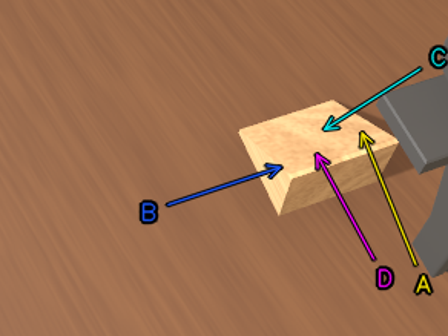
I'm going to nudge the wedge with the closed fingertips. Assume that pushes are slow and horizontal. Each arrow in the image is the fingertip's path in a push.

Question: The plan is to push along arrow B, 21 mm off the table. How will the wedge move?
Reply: It slides along with almost no turn.
